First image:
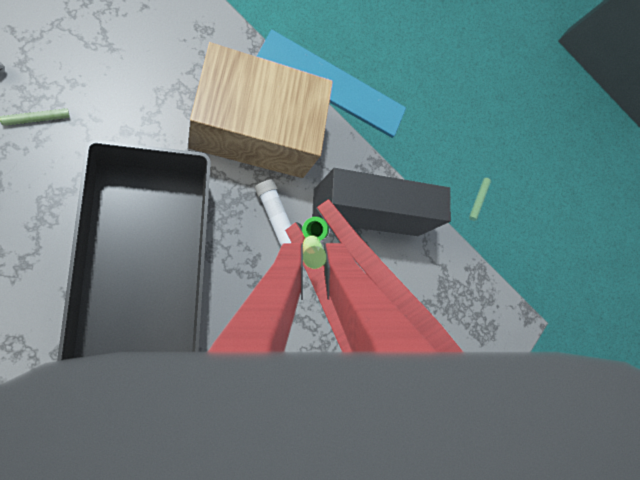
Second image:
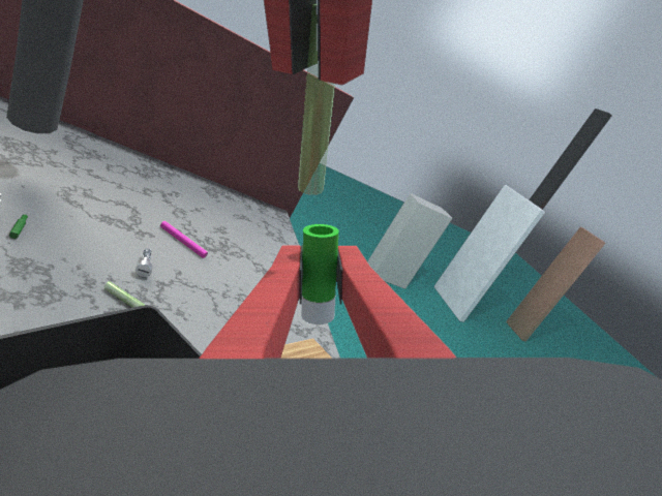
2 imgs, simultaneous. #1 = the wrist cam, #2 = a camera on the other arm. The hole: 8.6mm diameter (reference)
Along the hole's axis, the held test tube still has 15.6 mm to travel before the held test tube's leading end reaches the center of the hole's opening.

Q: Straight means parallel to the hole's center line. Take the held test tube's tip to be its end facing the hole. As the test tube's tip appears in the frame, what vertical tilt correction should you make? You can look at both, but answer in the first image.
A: Tip tilted down
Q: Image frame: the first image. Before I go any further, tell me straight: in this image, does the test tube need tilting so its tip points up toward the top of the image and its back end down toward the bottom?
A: No
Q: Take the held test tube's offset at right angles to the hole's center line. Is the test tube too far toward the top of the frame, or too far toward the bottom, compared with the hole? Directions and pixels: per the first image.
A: Too far toward the bottom
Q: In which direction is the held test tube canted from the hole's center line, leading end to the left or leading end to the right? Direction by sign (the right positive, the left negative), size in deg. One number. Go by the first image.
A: -6
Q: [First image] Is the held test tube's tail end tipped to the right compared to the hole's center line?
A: yes
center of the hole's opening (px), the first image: (314, 229)
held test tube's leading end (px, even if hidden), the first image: (311, 244)
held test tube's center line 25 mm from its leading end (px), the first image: (312, 249)
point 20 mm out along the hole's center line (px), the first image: (311, 229)
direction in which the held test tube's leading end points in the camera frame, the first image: [-0.02, -0.07, 1.00]
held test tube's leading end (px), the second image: (310, 190)
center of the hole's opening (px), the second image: (321, 230)
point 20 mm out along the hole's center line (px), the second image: (323, 172)
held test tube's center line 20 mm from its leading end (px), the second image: (316, 127)
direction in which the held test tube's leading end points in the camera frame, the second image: [-0.10, 0.88, 0.47]
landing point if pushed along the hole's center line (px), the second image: (309, 236)
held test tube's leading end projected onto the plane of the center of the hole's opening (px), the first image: (314, 243)
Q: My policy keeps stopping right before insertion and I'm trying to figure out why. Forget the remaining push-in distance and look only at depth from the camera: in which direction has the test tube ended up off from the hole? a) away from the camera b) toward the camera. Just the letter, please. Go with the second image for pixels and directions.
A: b
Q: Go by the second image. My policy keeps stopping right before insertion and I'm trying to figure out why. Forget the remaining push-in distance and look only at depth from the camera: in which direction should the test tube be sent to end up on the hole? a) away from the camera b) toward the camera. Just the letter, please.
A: a
